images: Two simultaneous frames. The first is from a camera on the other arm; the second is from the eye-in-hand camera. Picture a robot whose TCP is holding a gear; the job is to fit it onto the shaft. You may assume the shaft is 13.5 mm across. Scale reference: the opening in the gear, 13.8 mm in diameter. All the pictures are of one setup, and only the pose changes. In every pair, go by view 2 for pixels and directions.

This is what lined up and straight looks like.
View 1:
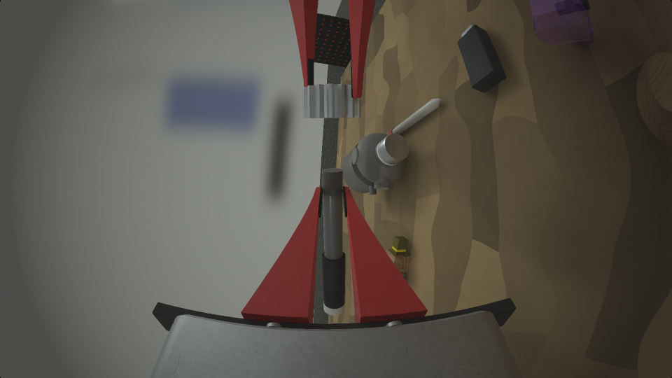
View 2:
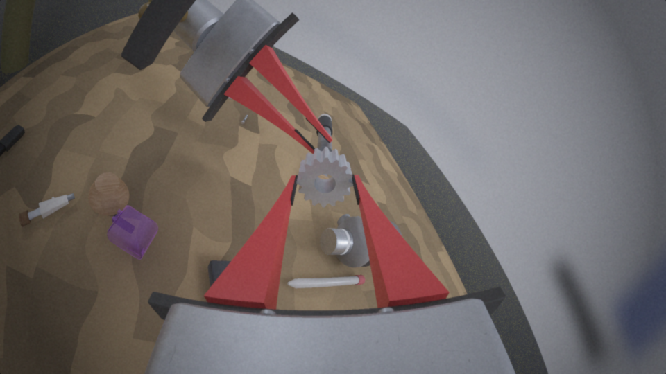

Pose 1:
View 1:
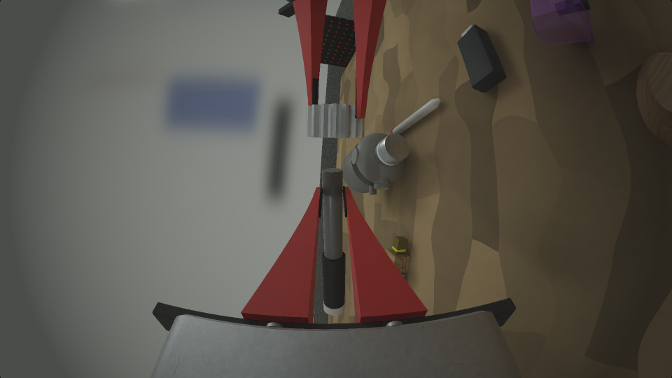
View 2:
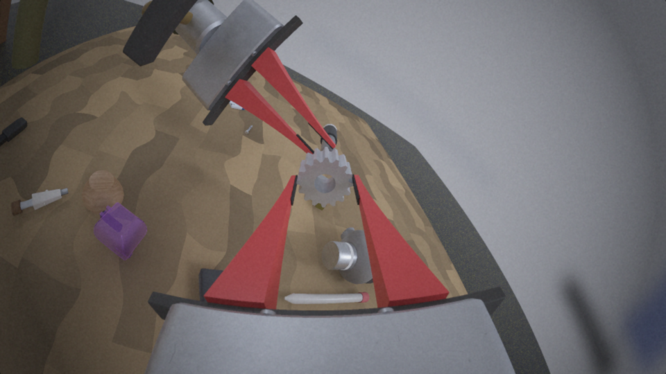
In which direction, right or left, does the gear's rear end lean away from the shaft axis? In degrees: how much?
right, 2.6°

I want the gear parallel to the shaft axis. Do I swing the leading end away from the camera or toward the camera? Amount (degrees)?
away, 4.6°

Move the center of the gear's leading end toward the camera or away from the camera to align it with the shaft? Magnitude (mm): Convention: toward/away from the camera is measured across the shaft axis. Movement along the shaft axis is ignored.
toward, 1.6 mm
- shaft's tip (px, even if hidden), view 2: (327, 159)

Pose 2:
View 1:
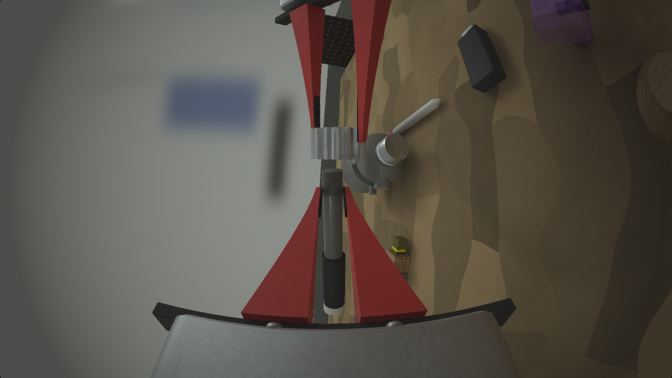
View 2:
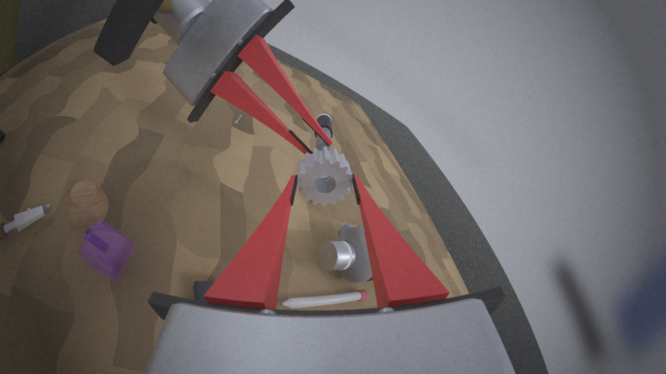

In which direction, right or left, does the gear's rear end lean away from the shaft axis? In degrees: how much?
right, 3.7°

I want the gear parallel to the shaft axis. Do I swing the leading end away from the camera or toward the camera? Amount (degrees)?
away, 4.1°

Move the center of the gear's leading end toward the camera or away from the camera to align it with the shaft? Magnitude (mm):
toward, 5.4 mm
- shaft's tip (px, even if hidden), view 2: (323, 158)
